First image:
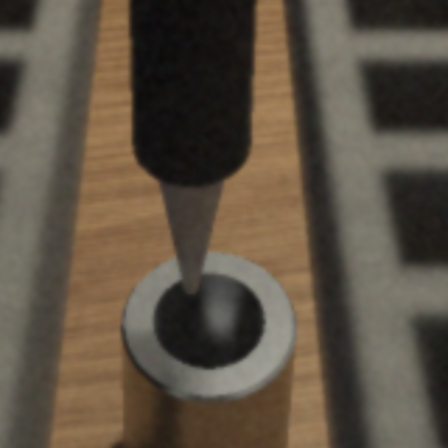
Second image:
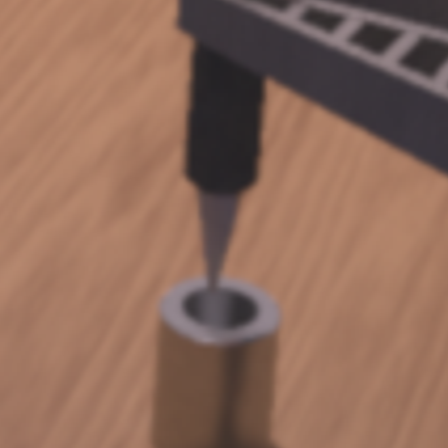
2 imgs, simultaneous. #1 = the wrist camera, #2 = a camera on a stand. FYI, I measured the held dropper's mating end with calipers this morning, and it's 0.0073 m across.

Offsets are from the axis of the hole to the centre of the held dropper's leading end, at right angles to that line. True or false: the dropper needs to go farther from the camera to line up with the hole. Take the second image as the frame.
True
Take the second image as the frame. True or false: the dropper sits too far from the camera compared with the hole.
False
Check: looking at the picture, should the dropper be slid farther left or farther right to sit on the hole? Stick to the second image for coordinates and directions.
Farther right
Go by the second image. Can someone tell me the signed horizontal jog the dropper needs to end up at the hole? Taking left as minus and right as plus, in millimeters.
+1.4 mm
